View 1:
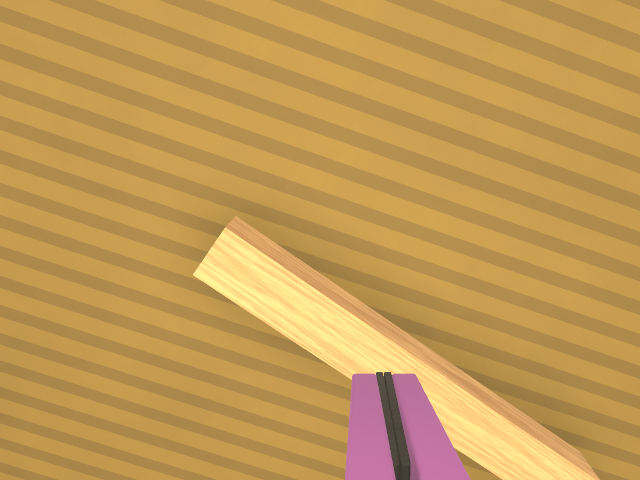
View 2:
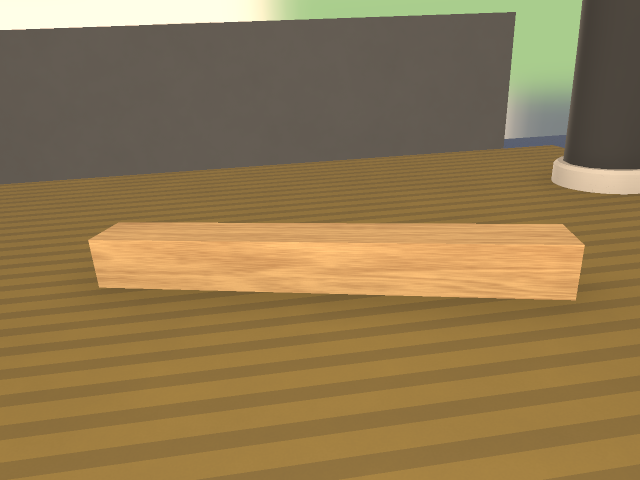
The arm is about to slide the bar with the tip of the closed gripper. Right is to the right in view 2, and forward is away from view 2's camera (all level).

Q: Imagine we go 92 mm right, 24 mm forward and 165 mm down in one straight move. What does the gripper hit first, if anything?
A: Nothing
